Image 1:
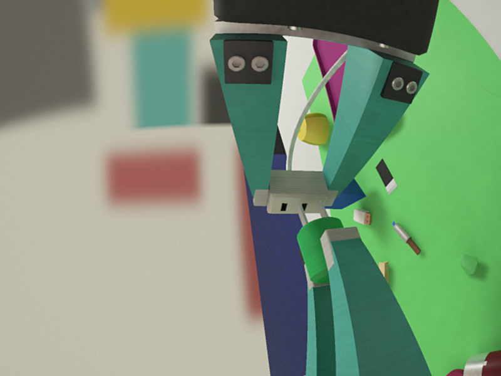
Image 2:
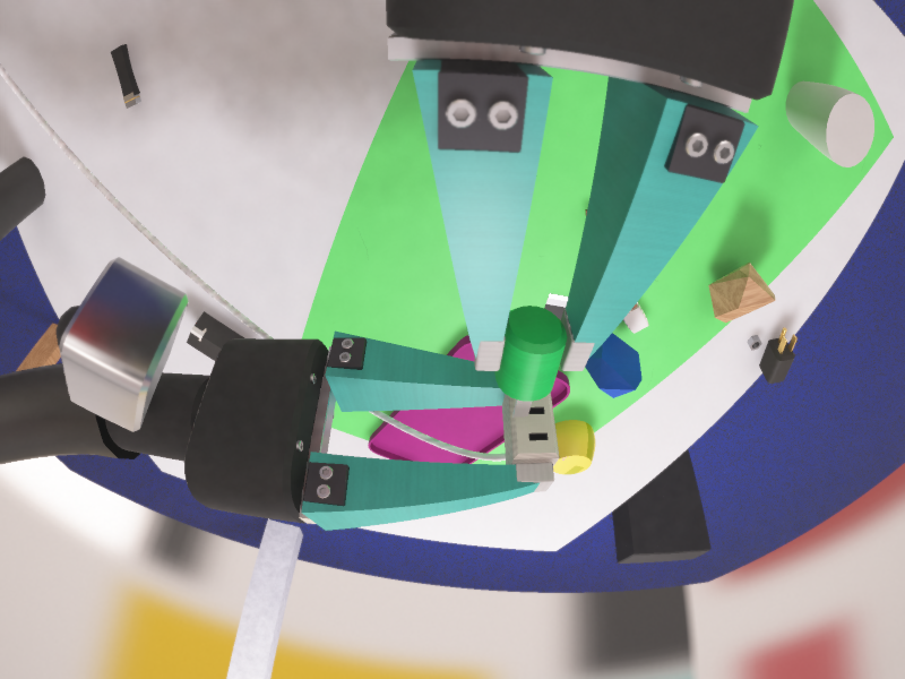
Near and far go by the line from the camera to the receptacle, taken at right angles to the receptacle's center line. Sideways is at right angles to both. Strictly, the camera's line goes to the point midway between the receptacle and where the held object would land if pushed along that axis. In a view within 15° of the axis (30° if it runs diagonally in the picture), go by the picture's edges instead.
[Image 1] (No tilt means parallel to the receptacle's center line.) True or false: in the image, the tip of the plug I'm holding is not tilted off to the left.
False

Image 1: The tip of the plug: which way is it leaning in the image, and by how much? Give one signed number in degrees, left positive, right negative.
10°

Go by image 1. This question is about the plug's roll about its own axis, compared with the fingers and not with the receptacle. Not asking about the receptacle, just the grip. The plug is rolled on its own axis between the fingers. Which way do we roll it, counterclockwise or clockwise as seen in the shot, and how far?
Clockwise, 3°

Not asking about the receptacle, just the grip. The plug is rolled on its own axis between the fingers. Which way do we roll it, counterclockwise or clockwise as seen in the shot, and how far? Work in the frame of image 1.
Clockwise, 3°

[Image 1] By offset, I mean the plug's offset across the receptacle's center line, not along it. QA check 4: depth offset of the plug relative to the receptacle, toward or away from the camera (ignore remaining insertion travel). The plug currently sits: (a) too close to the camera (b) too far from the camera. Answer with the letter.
a

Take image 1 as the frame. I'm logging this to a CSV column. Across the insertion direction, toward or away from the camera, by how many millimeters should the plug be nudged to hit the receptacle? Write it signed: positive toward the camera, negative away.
-6

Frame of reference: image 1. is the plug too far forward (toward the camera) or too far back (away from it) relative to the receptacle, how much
too far forward, 6 mm

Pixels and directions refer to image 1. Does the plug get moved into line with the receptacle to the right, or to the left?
left

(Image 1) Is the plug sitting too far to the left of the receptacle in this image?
No

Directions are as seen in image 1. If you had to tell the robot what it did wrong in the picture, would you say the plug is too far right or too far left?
I'd say it's too far right.

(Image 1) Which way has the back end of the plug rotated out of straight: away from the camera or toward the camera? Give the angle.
Away from the camera, 3°

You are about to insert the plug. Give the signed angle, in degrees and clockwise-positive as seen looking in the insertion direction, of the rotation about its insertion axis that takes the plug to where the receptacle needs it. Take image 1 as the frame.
+3°

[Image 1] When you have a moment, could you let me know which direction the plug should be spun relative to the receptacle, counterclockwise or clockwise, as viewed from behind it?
Clockwise
